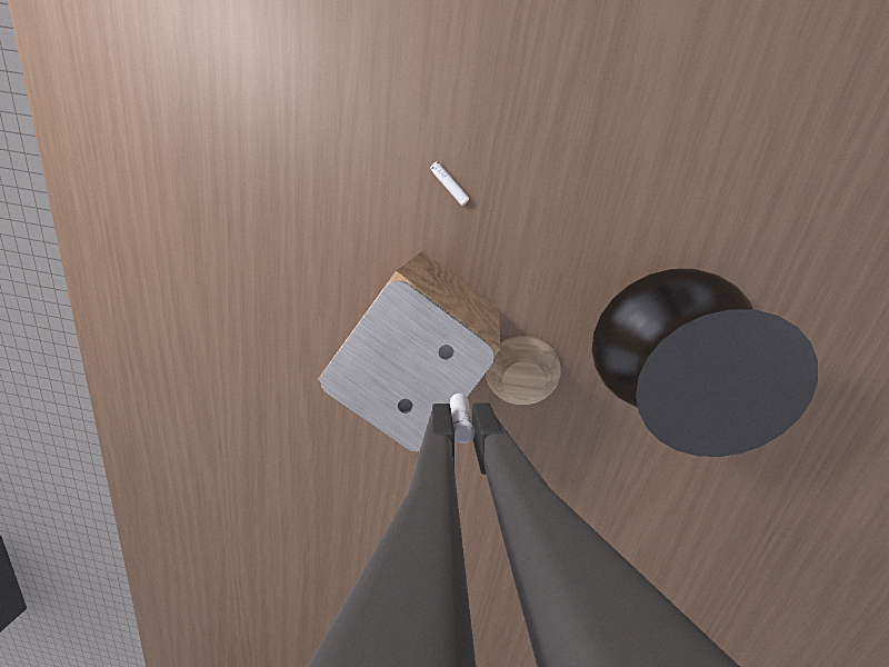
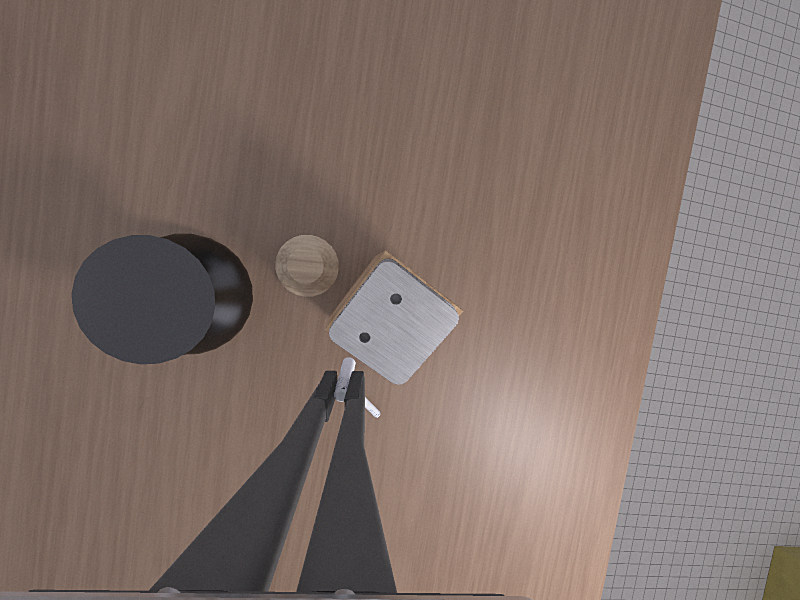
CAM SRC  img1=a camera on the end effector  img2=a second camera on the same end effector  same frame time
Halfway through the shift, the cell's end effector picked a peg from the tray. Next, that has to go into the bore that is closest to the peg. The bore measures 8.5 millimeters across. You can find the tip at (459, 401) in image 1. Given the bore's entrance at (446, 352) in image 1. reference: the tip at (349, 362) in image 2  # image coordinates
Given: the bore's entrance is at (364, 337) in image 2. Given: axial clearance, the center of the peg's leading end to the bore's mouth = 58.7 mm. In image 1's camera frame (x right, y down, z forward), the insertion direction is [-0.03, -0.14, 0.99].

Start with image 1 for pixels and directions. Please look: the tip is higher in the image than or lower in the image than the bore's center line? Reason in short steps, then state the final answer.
Tip at (459, 401), bore at (446, 352)
Gap along the axis ≈ 58.7 mm
Pushed straight in, it lands at (452, 367)
Its miss has a component of 15.5 px down in the image
Scale that way ≈ 1.79 px/mm
Offset = 15.5 / 1.79 = 8.7 mm
=> Lower

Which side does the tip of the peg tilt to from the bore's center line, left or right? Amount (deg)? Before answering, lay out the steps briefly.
Tip at (459, 401)
30 mm back along its center line: (462, 428)
If it were straight, that would be at (465, 431)
The difference has a component of 2.5 px left
At about 3.1 px/mm, that's 2.5 / 3.1 = 0.8 mm
Its tail end leans asin(0.8 / 30) = 2° that way, so its tip points right
=> Right, 2°
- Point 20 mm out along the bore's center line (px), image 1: (447, 360)
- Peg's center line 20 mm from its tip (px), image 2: (344, 380)
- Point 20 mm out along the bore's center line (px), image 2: (361, 348)
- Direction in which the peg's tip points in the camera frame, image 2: [-0.03, -0.31, 0.95]
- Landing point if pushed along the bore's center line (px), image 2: (360, 326)
